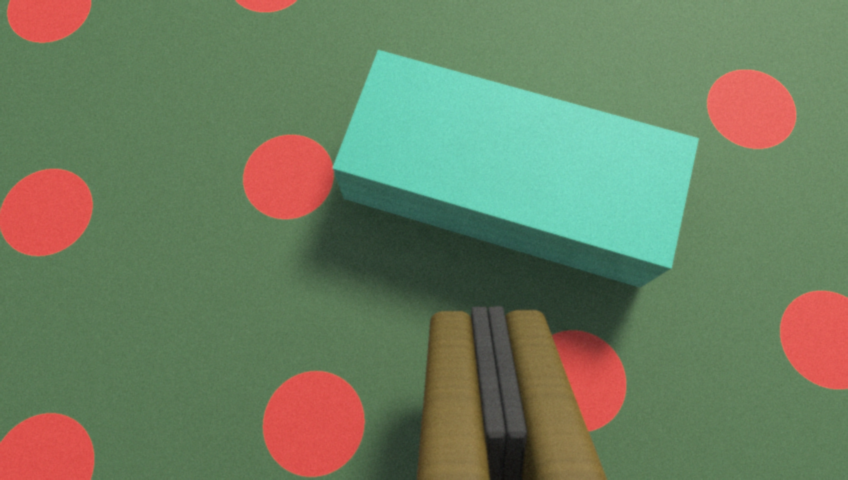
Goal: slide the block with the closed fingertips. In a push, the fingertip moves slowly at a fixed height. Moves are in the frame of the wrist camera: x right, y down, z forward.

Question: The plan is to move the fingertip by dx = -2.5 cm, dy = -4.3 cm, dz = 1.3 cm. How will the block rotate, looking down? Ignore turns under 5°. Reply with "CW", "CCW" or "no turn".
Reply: CW

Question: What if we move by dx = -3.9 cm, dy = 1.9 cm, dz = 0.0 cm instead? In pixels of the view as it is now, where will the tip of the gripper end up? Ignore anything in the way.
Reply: (252, 455)
